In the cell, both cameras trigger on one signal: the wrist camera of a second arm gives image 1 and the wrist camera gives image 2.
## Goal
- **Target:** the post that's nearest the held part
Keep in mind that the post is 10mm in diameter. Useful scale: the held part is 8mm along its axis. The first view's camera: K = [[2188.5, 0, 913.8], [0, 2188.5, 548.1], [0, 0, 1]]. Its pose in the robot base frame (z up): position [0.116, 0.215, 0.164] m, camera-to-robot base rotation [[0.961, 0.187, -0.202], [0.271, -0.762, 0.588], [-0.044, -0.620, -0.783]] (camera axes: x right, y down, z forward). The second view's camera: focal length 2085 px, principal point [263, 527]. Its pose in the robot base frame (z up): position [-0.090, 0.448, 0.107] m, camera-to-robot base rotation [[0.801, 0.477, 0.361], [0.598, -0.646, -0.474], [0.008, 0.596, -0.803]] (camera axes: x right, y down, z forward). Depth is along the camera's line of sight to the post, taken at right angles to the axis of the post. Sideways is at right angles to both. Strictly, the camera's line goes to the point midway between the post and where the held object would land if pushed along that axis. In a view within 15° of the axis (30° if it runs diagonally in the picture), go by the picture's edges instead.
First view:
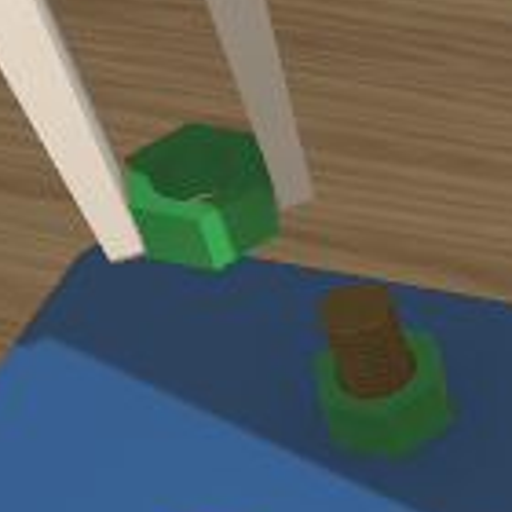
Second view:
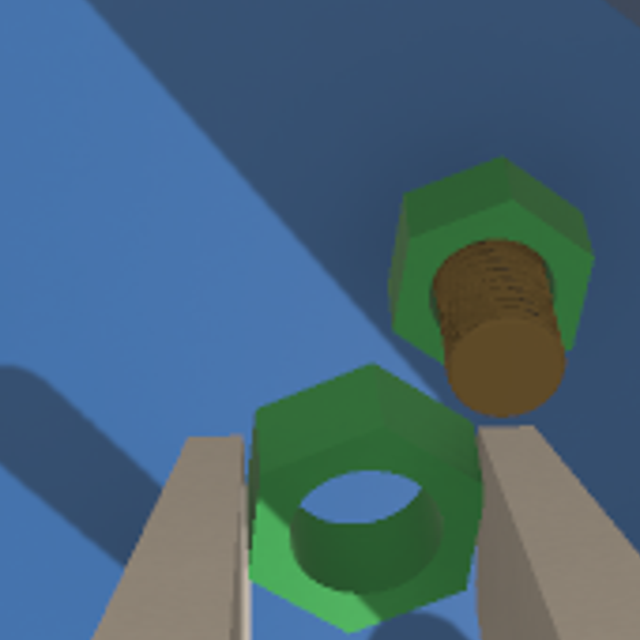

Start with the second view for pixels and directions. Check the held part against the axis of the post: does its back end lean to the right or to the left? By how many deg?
2 degrees right
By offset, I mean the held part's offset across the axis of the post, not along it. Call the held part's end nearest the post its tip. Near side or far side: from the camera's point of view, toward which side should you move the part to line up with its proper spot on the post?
Far side
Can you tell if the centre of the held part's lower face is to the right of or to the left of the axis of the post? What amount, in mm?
12.6 mm left
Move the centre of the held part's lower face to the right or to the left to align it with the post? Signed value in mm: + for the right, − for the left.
12.6
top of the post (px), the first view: [354, 305]
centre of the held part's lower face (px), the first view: [211, 222]
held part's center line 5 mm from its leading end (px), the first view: [201, 191]
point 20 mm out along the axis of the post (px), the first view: [315, 190]
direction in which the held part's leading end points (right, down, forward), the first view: [0.01, 0.63, 0.78]
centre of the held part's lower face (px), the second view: [356, 465]
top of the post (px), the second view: [506, 370]
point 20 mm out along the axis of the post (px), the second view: [533, 514]
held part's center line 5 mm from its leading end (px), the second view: [361, 504]
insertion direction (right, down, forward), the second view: [-0.01, -0.60, 0.80]
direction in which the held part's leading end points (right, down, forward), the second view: [-0.05, -0.60, 0.80]
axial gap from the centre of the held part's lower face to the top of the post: 17.4 mm
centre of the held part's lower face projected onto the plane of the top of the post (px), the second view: [346, 342]
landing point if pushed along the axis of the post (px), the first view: [251, 320]
